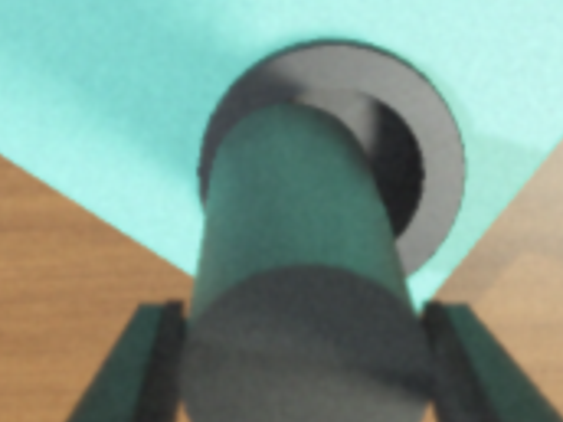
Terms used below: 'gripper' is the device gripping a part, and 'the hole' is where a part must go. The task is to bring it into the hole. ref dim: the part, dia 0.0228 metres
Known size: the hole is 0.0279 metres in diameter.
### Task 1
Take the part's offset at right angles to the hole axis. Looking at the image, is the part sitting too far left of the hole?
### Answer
Yes

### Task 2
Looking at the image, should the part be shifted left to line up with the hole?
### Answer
No

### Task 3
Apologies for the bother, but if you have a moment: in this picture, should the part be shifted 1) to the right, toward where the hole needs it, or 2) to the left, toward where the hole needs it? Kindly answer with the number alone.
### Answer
1

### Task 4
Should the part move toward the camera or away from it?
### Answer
away

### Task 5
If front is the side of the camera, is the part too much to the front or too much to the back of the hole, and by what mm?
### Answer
Too much to the front, 2.8 mm.

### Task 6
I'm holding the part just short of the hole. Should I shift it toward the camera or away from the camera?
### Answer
I should shift it away from the camera.
